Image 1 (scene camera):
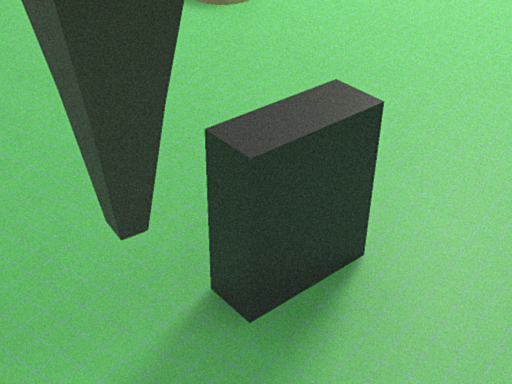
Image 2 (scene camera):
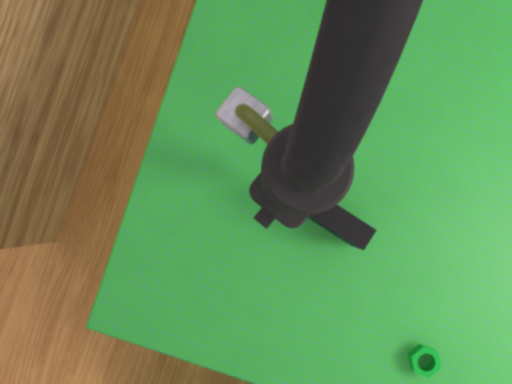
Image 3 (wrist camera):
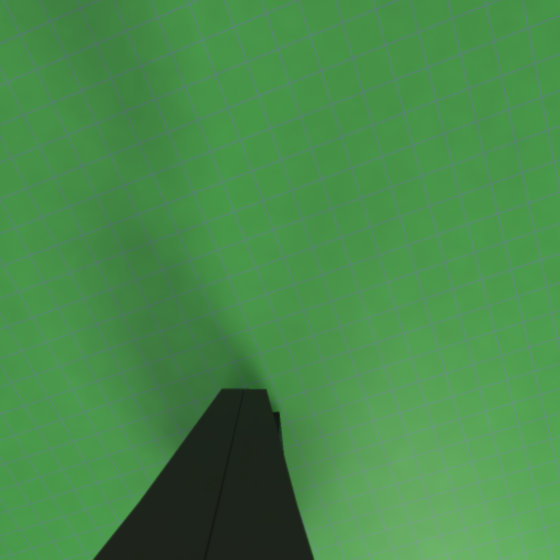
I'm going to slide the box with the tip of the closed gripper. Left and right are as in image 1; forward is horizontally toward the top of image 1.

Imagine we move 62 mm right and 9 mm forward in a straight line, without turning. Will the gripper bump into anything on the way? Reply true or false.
true
